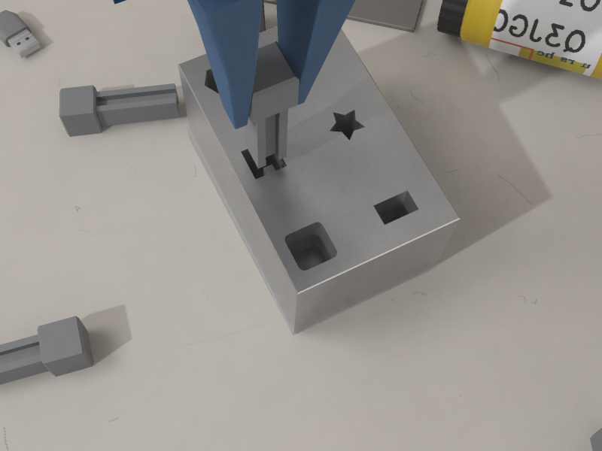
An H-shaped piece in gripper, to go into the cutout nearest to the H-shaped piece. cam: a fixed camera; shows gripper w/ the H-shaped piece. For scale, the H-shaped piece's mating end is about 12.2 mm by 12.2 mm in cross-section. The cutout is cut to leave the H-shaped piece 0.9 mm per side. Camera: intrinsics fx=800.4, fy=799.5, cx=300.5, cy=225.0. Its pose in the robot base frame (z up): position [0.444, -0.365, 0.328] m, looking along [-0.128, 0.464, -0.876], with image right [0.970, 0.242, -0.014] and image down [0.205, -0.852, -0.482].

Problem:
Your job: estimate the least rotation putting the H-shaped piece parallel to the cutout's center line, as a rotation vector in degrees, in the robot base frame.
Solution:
[0, 0, 0]
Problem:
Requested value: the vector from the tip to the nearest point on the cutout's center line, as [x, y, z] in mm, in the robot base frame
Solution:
[-0.8, 0.0, 0.1]
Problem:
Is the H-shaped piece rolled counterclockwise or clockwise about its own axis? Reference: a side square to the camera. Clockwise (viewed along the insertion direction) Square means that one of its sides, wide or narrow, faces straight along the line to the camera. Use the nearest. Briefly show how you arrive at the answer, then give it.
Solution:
Across its tip, its midline runs from [251, 156] to [279, 144]
Square to the camera, that would run from [250, 150] to [281, 150]
So it's rolled about 25° counterclockwise
Final answer: Counterclockwise
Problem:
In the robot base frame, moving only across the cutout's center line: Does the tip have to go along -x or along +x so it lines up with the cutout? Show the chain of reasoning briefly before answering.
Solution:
Move right ≈ -0.8 mm, along [0.96, 0.28, -0.04]
Move to the far side ≈ 0.2 mm, along [-0.27, 0.96, 0.10]
x: -0.8 × 0.96 + 0.2 × -0.27 = -0.8 mm
Final answer: -x
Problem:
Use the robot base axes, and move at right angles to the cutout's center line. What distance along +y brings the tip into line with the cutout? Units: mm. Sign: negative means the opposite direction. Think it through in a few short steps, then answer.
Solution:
Move right ≈ -0.8 mm, along [0.96, 0.28, -0.04]
Move to the far side ≈ 0.2 mm, along [-0.27, 0.96, 0.10]
y: -0.8 × 0.28 + 0.2 × 0.96 = 0.0 mm
Final answer: 0.0
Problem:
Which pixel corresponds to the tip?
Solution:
[265, 150]
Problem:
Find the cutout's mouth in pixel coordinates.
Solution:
[263, 158]
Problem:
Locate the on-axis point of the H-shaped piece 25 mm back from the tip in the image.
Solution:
[265, 117]
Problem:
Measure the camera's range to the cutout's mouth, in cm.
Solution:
32.2 cm
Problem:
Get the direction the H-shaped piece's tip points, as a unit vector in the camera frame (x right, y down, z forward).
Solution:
[-0.03, 0.40, 0.92]
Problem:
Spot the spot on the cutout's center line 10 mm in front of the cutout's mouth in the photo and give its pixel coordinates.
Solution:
[263, 146]
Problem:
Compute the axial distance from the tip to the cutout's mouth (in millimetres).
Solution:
7.4
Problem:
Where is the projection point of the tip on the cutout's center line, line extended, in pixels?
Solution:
[263, 149]
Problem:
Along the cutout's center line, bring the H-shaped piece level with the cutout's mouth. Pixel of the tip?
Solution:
[265, 159]
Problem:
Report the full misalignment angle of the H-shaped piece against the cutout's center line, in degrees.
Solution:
0
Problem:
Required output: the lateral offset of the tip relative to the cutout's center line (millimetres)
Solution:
0.8
